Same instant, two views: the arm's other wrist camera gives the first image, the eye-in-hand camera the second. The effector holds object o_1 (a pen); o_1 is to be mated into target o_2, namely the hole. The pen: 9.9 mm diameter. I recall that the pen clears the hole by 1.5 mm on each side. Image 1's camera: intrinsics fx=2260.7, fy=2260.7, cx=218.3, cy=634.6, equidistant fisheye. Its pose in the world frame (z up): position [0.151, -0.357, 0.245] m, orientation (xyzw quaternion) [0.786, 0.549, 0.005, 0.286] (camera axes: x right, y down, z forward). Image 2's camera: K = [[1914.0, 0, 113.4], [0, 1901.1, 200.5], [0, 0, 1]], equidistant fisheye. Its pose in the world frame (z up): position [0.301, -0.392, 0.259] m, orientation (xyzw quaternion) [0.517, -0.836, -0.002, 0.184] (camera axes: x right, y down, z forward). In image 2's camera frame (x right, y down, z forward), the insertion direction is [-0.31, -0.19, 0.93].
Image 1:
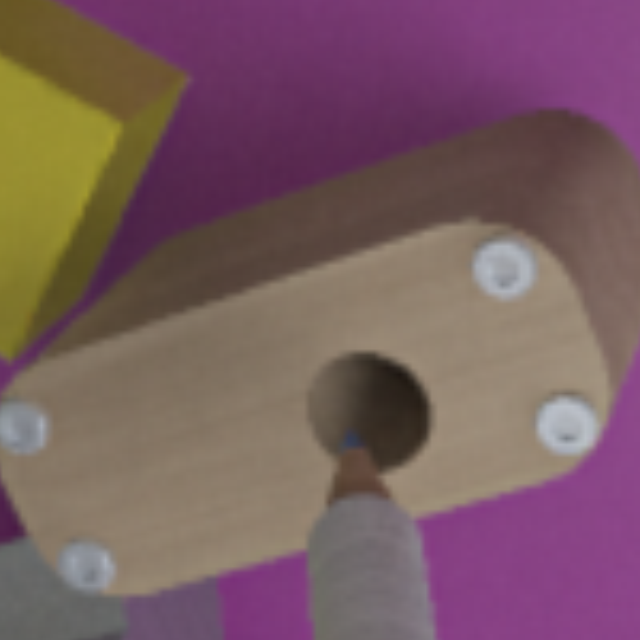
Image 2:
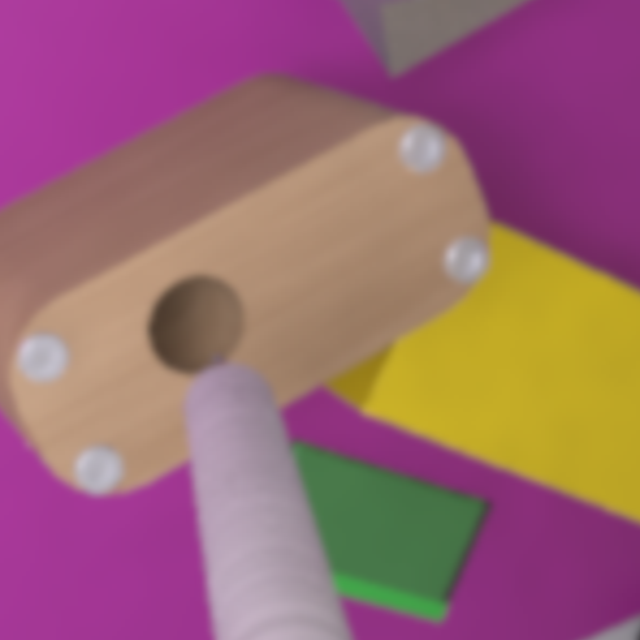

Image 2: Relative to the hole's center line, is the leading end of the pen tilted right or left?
right

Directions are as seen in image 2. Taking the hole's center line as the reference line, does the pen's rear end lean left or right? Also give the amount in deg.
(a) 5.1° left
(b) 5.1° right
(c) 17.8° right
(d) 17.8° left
d

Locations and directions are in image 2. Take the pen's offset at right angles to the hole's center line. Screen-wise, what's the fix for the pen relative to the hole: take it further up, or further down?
Take it further up on the screen.

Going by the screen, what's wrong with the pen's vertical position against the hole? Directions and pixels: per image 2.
It's low

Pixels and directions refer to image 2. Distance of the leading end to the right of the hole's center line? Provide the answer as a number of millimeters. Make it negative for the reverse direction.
-1

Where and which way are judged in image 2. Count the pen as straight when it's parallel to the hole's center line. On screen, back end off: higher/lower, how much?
Higher, 2.9°

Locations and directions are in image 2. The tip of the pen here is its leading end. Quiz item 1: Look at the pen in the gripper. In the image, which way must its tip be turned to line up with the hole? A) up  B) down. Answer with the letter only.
A
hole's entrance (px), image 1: x=368, y=413
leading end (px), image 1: x=351, y=435
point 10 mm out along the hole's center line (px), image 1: x=342, y=451
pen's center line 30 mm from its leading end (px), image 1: x=369, y=594
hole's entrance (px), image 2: x=196, y=325
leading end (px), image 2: x=219, y=360
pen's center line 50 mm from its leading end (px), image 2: x=247, y=484
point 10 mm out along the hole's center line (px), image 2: x=225, y=346
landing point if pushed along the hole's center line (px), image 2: x=191, y=339
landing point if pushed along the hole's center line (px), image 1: x=376, y=397
